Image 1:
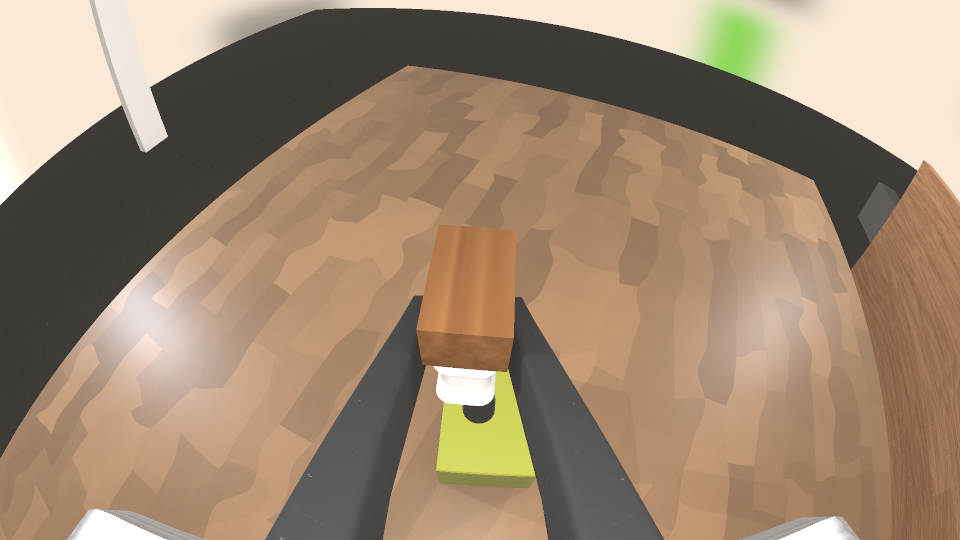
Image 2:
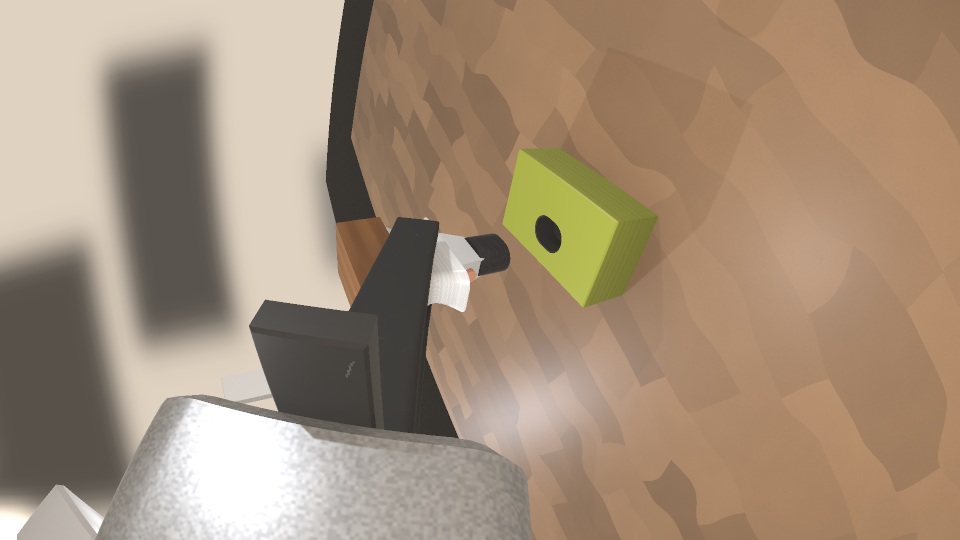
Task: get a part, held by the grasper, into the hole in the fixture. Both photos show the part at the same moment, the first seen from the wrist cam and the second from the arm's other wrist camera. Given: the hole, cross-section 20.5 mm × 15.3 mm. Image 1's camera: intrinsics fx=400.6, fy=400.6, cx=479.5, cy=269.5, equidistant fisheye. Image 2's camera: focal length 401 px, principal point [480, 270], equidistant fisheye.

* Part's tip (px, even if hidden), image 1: [469, 380]
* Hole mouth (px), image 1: [479, 404]
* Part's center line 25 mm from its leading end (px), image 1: [469, 351]
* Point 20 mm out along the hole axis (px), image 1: [480, 387]
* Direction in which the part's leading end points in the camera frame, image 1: [-0.03, 0.67, 0.74]
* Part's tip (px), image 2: [499, 251]
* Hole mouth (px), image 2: [547, 234]
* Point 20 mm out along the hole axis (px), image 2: [514, 239]
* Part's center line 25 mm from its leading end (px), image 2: [450, 260]
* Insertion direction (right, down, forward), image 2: [0.87, -0.17, 0.47]
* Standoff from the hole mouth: 27.6 mm
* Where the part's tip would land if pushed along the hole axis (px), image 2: [545, 243]
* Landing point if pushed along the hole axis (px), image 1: [468, 404]
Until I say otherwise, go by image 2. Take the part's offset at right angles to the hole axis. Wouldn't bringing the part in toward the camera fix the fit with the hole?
Yes
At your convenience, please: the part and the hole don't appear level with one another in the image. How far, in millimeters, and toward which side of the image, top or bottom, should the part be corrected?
Toward the top, 4.5 mm
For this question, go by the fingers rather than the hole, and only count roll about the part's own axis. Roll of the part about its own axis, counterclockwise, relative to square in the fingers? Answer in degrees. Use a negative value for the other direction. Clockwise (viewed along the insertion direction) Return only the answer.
-4.7
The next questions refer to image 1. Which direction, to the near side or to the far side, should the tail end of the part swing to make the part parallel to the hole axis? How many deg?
0.0°
